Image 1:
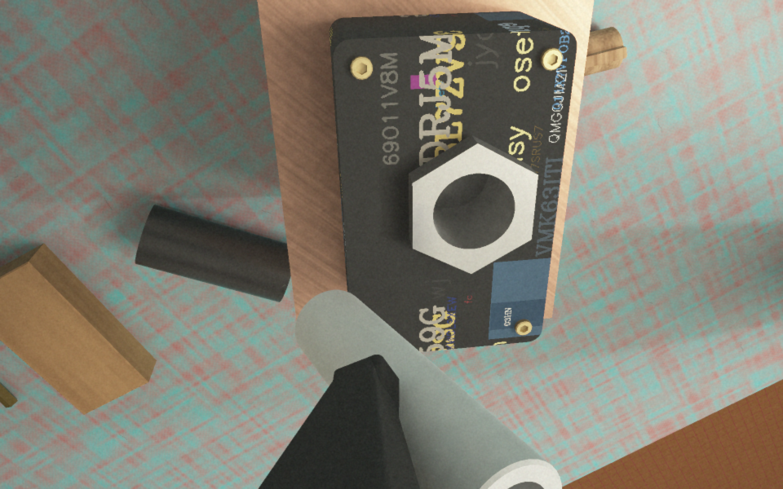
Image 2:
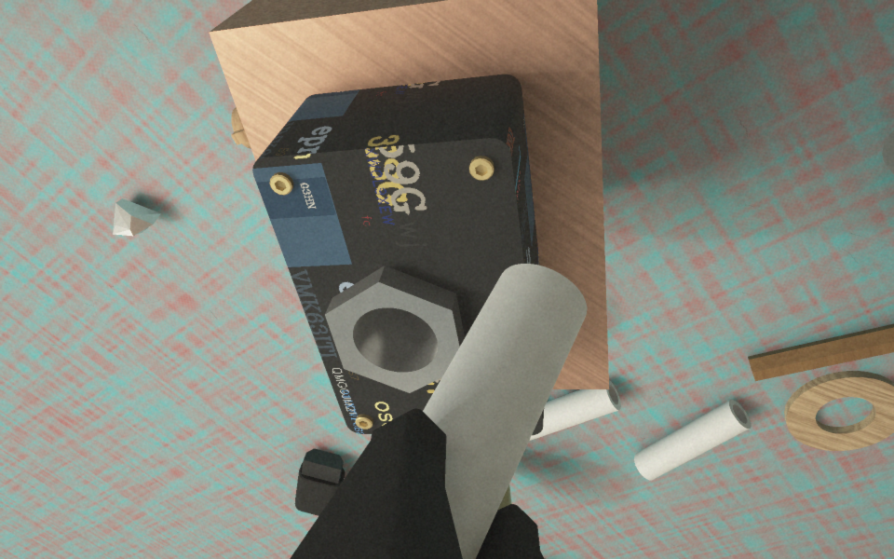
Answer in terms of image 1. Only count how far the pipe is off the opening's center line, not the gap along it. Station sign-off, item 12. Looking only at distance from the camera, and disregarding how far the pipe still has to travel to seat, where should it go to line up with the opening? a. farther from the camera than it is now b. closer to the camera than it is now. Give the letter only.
b
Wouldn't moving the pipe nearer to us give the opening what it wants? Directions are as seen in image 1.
Yes
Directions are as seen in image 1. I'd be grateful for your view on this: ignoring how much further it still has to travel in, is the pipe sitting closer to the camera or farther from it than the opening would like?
farther
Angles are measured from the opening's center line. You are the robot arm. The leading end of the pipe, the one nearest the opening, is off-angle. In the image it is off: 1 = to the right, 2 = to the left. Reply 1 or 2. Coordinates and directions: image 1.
2
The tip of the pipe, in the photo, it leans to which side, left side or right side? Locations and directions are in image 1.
left
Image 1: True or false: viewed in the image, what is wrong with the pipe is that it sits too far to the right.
False
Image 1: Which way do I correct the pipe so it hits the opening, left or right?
right
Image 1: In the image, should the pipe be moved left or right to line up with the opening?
Right
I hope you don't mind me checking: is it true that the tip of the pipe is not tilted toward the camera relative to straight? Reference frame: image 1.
Yes
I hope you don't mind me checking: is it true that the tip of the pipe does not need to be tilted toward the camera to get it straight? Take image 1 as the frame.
No
